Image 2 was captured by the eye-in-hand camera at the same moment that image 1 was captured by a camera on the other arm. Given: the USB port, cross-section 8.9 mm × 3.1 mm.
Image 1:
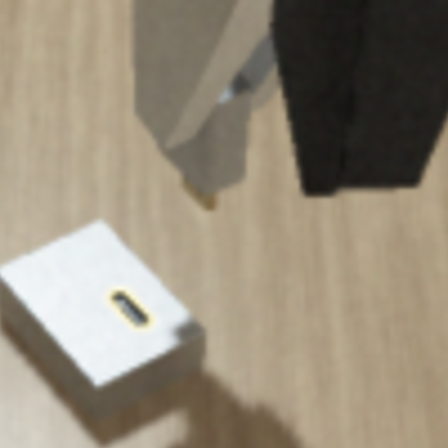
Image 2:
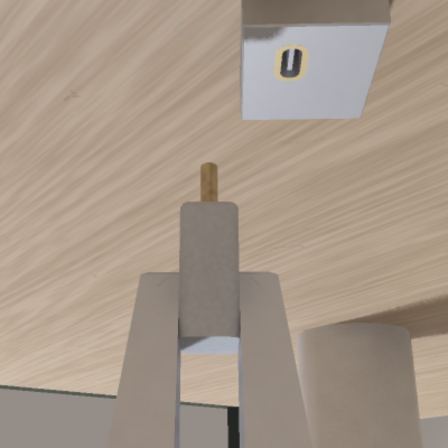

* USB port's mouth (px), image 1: (130, 309)
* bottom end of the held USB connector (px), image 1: (198, 196)
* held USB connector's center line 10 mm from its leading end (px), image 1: (201, 149)
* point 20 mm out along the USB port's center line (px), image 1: (134, 222)
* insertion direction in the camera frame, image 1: [-0.02, 0.69, 0.73]
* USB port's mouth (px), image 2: (291, 63)
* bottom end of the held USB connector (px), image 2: (209, 172)
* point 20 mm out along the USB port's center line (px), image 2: (297, 180)
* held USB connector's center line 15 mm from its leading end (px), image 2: (209, 270)
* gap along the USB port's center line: 18.2 mm
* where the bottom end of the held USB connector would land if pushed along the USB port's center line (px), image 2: (208, 66)
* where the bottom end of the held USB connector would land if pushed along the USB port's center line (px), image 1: (192, 275)
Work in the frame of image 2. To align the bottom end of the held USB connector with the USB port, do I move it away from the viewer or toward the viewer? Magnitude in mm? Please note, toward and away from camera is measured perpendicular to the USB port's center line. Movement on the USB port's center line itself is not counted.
0.2 mm toward
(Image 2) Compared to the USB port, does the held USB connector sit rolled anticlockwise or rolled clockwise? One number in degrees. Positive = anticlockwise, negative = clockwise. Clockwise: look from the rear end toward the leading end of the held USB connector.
-1.4
